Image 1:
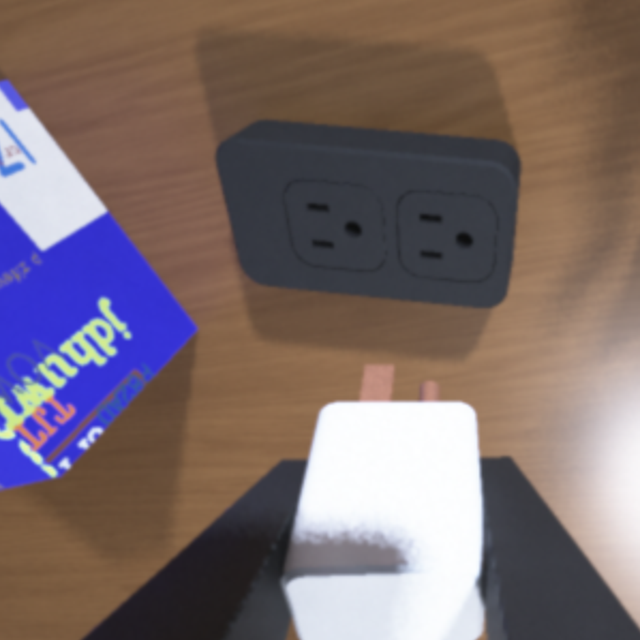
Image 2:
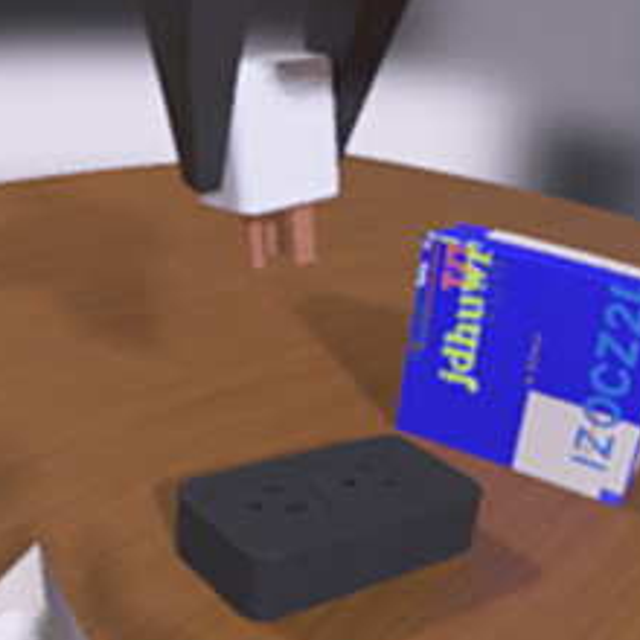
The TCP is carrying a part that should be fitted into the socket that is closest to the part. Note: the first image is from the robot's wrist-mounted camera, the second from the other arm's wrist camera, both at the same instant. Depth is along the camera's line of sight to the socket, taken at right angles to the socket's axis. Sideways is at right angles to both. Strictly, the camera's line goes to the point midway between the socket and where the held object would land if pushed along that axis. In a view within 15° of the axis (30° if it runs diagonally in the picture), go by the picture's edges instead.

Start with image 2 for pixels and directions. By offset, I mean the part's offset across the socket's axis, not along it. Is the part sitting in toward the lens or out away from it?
out

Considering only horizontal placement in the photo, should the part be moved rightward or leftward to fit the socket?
It should be moved rightward.

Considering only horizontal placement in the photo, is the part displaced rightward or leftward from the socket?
It's displaced leftward.

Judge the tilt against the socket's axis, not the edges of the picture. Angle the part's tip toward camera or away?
toward
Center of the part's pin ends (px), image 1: [404, 387]
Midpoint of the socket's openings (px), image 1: [446, 238]
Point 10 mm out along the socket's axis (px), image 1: [440, 252]
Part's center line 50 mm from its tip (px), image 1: [391, 581]
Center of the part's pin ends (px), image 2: [274, 263]
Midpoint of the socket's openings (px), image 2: [270, 502]
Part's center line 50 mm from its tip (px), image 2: [259, 82]
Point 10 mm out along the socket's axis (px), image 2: [272, 473]
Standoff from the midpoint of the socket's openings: 73.1 mm
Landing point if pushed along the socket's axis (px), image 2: [255, 498]
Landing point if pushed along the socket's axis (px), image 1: [453, 250]
